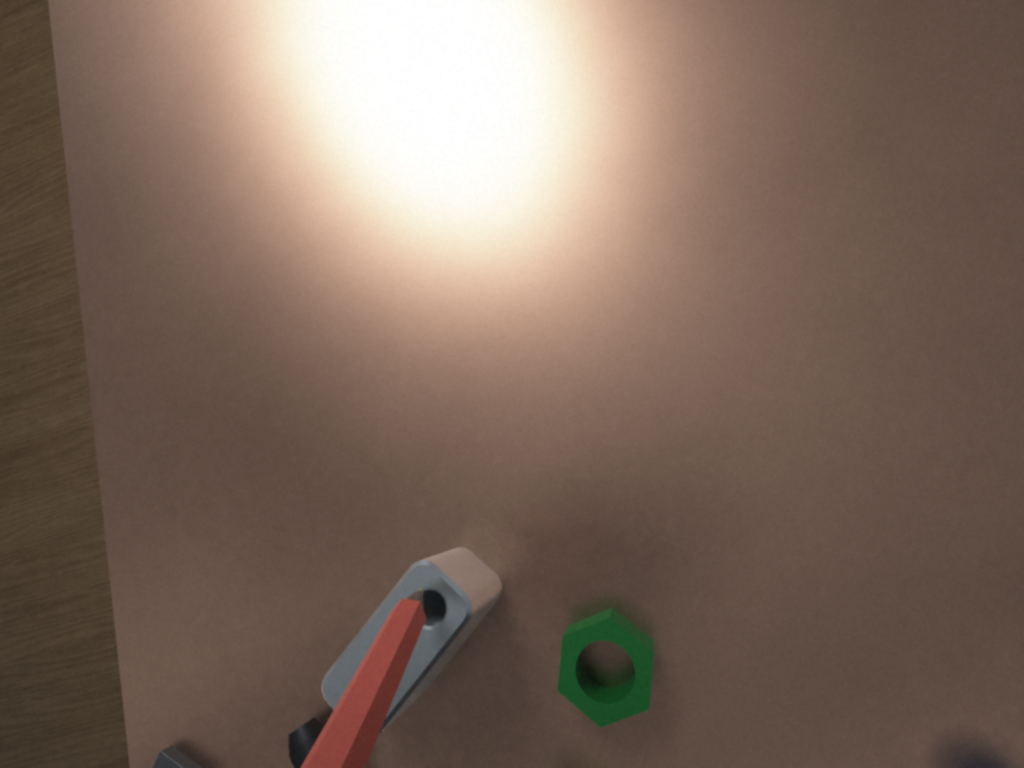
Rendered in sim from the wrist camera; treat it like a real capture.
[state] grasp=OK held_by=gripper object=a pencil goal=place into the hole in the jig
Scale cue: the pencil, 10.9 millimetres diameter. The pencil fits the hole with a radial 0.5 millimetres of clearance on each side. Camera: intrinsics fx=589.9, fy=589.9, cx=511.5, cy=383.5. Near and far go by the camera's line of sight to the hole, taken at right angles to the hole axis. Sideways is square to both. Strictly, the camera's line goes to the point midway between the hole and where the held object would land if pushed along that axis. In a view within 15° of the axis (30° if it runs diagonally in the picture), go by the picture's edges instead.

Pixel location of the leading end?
[421, 589]

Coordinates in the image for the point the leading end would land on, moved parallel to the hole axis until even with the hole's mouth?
[424, 587]

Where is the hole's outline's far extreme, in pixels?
[413, 615]

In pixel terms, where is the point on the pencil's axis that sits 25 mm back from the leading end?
[406, 618]

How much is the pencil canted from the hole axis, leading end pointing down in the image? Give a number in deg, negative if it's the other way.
-14

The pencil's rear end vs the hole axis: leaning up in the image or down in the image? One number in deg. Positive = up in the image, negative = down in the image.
-14

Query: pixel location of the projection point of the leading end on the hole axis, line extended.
[425, 609]

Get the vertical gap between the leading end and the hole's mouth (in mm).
2.6

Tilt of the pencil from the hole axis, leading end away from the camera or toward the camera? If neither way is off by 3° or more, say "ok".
Away

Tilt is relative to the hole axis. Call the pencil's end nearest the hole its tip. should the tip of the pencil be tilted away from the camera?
no

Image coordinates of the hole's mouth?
[428, 608]
